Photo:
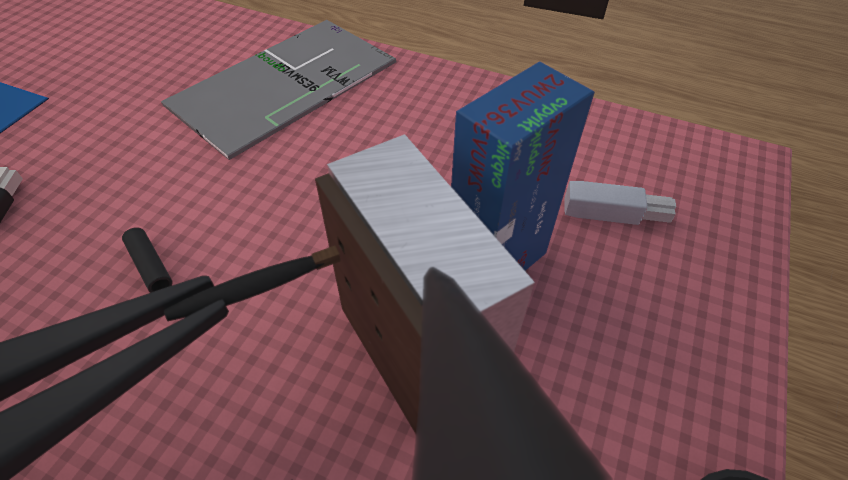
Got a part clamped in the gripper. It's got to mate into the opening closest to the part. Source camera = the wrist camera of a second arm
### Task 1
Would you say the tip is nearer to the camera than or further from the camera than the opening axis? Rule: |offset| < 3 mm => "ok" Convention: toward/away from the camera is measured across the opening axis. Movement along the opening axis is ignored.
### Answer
ok
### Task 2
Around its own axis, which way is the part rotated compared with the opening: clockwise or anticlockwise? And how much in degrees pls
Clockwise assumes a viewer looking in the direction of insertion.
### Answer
Unclear from this view: probably between 28.0 degrees clockwise and 11.0 degrees anticlockwise. A closer look or another angle would help.
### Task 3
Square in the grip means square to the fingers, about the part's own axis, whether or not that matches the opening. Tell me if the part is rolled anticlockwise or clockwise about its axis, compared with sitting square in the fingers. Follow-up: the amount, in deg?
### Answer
Unclear from this view: somewhere between 27.0 degrees clockwise and 11.0 degrees anticlockwise. A closer look or another angle would help.
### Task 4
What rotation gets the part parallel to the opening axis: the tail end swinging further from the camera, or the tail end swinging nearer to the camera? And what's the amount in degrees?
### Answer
3.4 degrees nearer
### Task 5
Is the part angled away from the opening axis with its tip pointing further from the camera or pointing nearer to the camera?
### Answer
Nearer
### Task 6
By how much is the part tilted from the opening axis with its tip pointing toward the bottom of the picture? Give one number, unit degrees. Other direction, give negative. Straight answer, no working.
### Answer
4.2
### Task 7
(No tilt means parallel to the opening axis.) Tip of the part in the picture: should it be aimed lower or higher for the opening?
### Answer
higher
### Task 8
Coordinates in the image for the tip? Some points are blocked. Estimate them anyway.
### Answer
(338, 253)
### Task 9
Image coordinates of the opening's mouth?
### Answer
(341, 245)
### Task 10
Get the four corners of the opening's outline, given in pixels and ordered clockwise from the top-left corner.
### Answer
(337, 236), (343, 245), (344, 254), (338, 245)
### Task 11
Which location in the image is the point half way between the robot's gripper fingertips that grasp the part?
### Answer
(218, 293)
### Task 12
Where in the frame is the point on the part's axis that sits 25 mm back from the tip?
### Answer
(267, 278)
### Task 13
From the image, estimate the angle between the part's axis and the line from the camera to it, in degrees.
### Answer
83.0
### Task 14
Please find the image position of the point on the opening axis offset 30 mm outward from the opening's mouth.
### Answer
(258, 282)
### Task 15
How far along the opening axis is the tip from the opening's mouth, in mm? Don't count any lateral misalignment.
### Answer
2 mm
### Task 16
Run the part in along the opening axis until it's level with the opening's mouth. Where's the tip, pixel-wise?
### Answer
(342, 251)
